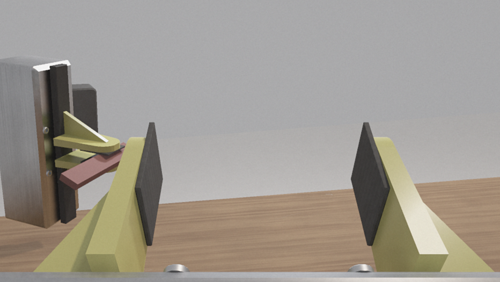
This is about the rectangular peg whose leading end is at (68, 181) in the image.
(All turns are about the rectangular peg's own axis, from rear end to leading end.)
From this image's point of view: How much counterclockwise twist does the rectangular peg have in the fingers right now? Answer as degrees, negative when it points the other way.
-22
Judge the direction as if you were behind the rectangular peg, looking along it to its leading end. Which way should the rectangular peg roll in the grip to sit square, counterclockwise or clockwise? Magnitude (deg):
clockwise, 22 degrees
